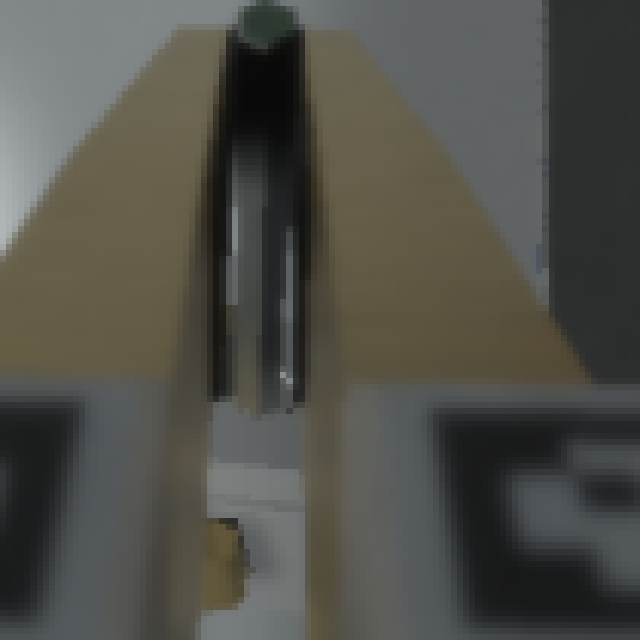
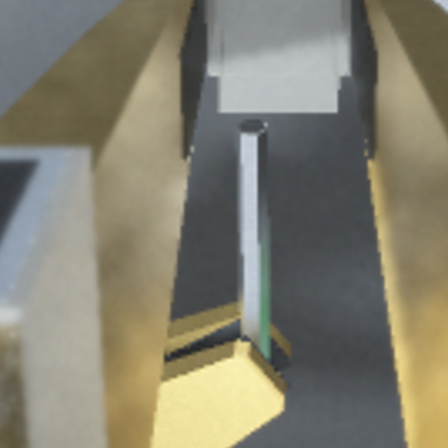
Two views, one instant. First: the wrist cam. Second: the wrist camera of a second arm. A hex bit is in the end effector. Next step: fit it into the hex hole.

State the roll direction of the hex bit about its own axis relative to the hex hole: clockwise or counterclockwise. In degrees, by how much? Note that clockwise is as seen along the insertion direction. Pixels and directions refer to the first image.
Can't tell exactly from this view: somewhere between 13° clockwise and 16° counterclockwise. A closer look or another angle would help.

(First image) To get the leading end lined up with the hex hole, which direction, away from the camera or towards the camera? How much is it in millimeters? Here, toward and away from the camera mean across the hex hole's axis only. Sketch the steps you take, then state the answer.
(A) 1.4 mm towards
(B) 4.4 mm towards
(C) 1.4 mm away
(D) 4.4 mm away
The first image: leading end at (257, 396), hex hole at (265, 391)
The second image: leading end at (251, 126), hex hole at (278, 87)
Let g be the gap along the axis, d the offset away from the first image's camera, and s the offset to the right in the first image
s ≈ -0.9 mm
In the first image it looks -0.6 mm out along the axis: 0.46 g + 0.89 d = -0.6
In the second image it looks 6.5 mm out along the axis: 0.88 g + 0.08 d - 0.48 s = 6.5
Solving: g = 7.3 mm, d = -4.4 mm
Final answer: D
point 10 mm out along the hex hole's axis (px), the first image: (263, 347)
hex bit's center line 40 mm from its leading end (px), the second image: (254, 310)
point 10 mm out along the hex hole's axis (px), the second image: (278, 139)
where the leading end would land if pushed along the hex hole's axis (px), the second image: (251, 87)
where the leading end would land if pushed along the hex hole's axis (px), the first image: (258, 428)

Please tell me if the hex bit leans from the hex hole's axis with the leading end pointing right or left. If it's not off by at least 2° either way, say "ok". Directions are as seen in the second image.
ok
